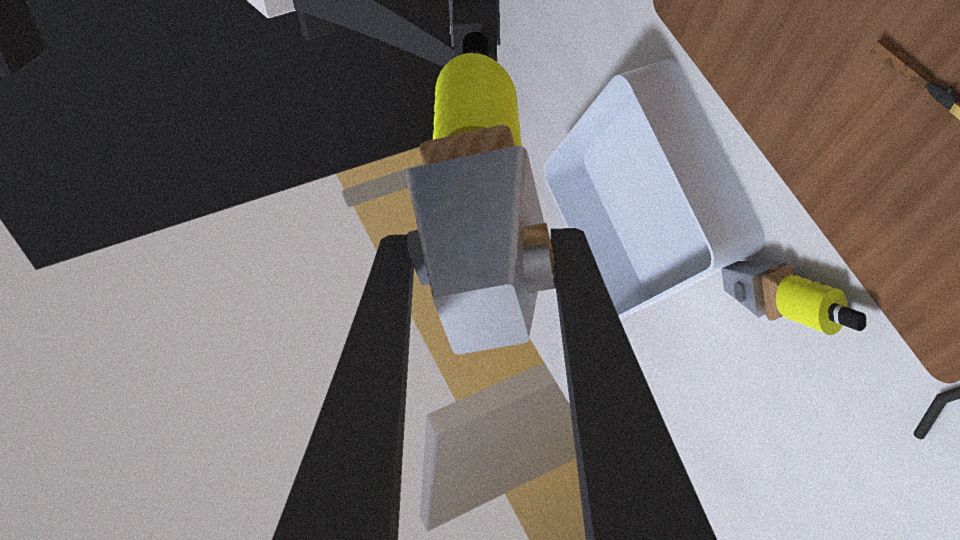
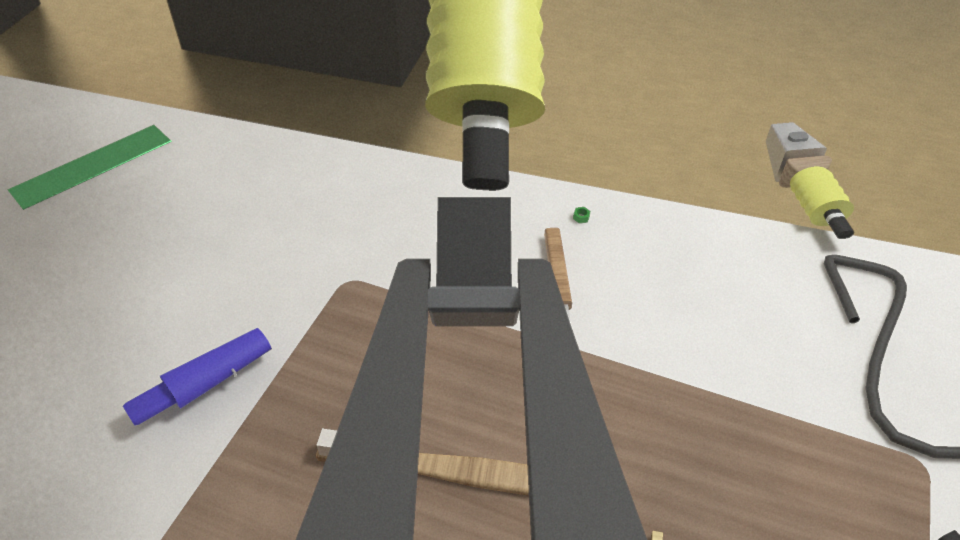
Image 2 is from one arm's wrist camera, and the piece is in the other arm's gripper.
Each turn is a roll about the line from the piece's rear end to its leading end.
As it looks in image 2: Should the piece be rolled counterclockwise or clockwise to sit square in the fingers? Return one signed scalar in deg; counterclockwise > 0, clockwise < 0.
11.4

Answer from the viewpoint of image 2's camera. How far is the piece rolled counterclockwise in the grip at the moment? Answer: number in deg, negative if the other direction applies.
-11.4
